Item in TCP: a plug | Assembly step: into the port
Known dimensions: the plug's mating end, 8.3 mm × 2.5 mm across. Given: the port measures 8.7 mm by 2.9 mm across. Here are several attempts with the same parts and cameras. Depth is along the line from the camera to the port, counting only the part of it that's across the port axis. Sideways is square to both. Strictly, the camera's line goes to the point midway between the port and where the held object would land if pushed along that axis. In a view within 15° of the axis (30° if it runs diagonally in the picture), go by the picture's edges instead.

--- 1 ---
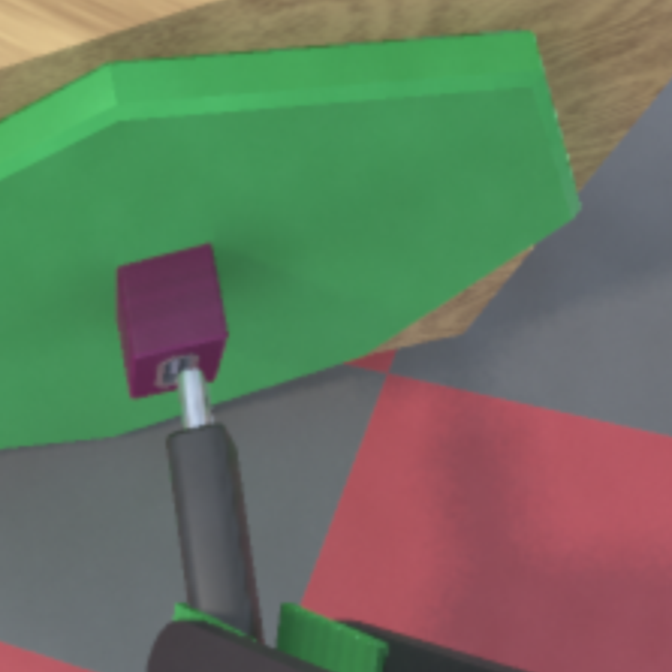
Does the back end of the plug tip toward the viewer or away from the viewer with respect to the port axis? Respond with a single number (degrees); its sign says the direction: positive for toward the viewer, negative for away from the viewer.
+2
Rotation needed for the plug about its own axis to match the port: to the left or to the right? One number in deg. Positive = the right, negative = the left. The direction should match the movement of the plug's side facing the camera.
+12
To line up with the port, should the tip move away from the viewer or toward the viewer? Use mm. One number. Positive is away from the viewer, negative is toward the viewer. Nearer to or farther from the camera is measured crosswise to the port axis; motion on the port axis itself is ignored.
+1
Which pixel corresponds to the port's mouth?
(176, 371)
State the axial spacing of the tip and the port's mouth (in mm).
2 mm

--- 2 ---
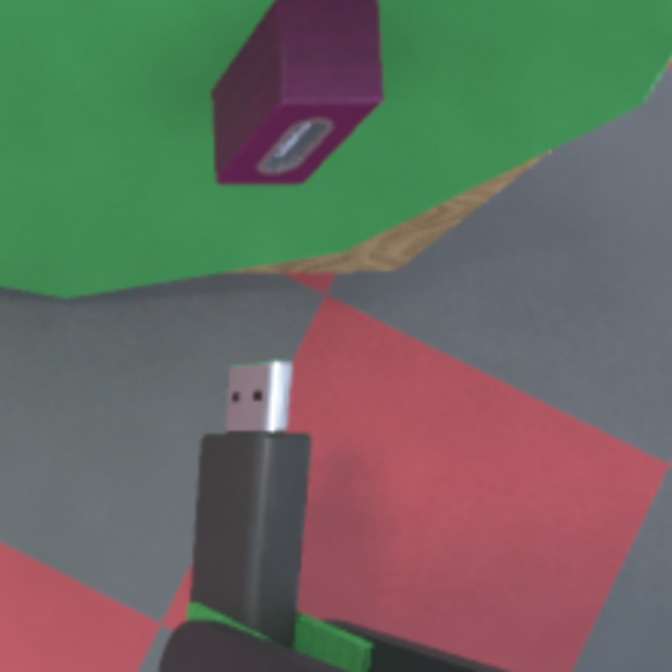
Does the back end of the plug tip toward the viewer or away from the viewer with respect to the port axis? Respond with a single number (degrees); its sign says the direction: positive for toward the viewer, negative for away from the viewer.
-15
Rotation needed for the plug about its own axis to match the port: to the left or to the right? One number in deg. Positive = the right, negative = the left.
-10
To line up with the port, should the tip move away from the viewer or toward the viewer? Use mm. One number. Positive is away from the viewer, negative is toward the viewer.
-1
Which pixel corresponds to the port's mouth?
(294, 146)
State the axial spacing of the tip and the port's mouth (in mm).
21 mm

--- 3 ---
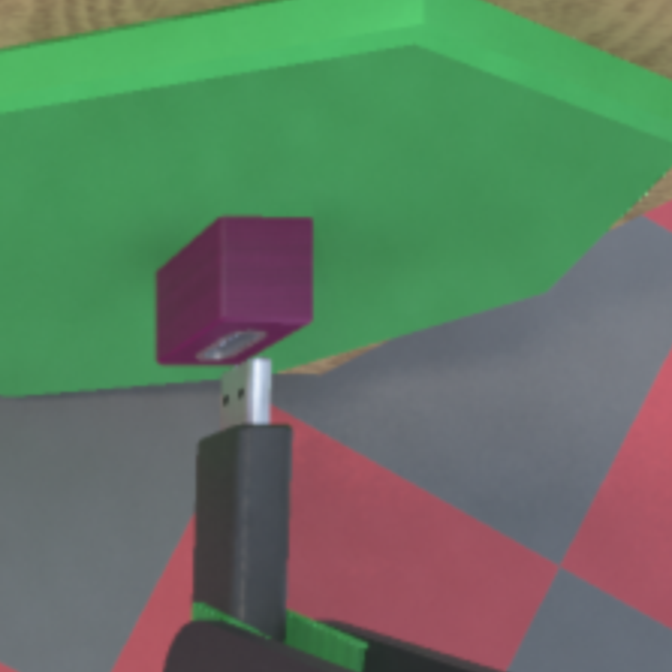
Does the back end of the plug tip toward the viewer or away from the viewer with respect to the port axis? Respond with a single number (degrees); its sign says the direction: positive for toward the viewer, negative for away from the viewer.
-3
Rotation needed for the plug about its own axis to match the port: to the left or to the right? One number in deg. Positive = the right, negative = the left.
+3
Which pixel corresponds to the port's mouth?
(229, 345)
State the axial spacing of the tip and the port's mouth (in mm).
2 mm

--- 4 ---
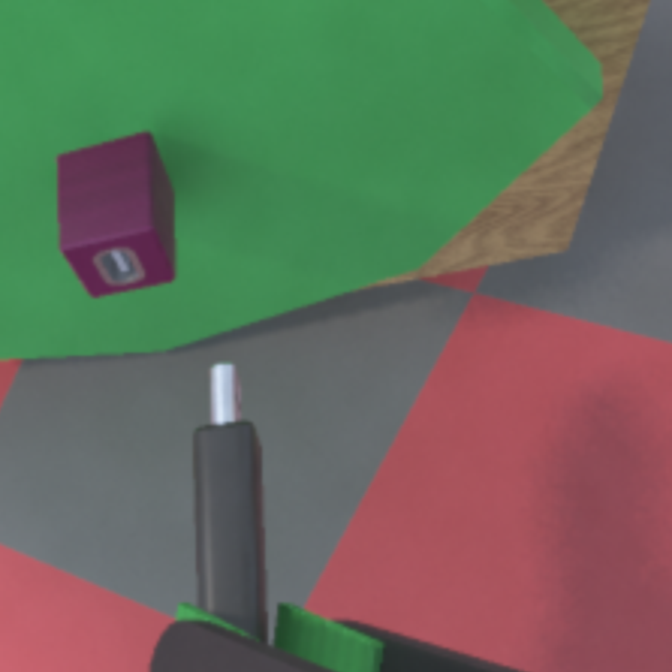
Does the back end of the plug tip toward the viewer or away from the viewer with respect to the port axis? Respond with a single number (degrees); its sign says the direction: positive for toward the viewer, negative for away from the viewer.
0
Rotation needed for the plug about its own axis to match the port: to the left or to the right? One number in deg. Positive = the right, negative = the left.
-1
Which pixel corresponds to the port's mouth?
(119, 266)
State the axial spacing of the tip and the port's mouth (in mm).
13 mm

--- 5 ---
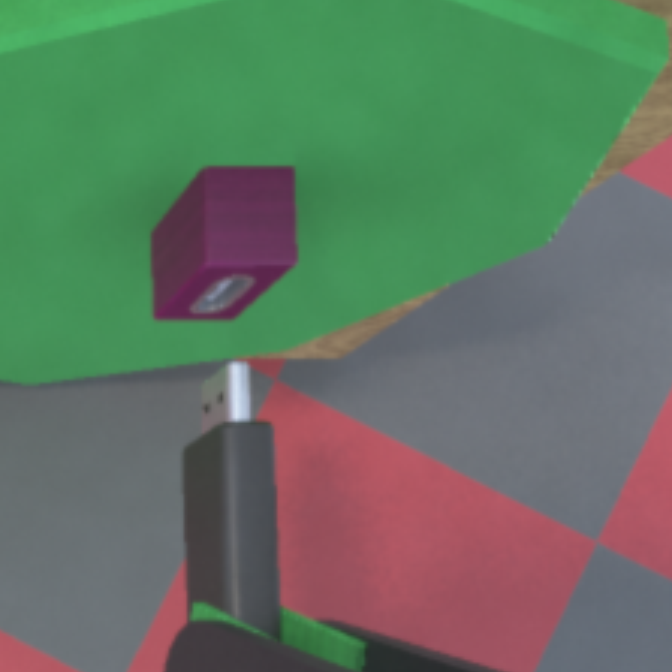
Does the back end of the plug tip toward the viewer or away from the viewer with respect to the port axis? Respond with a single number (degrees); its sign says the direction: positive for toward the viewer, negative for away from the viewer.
0
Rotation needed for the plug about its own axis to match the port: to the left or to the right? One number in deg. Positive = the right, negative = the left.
0
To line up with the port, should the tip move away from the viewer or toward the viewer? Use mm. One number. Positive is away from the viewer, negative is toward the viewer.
0
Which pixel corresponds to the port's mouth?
(221, 295)
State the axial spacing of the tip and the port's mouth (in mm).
9 mm
